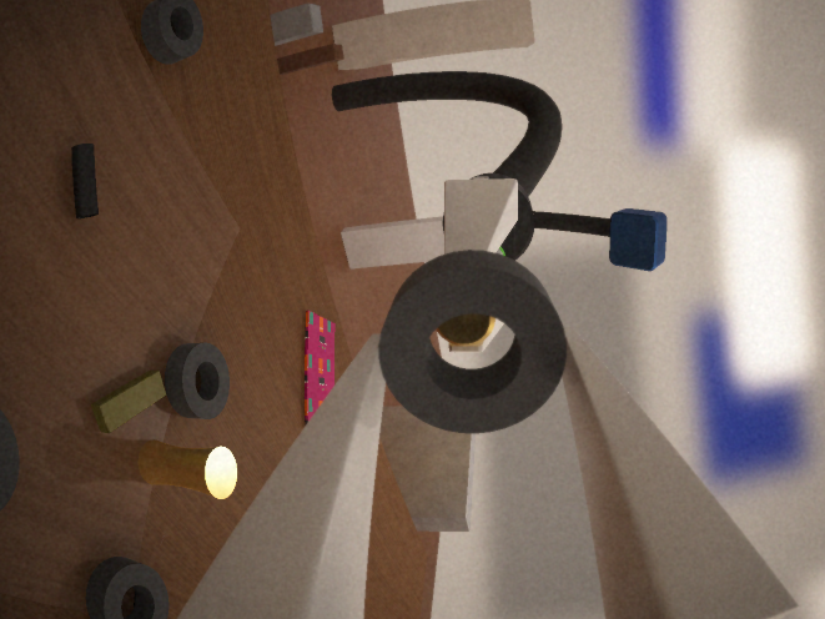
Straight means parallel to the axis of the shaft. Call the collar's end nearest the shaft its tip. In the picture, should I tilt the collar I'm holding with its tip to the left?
No

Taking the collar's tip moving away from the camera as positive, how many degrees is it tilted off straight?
2.0°

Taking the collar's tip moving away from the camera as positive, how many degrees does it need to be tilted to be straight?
-2.0°

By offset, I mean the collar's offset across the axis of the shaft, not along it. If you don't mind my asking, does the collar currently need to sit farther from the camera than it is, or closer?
farther

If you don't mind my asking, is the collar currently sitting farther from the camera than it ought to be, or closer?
closer

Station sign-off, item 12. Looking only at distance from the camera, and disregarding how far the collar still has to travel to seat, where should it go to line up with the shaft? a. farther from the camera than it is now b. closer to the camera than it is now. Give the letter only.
a

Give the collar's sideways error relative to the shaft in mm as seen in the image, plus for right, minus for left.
+4 mm

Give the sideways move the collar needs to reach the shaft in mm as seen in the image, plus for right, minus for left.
-4 mm
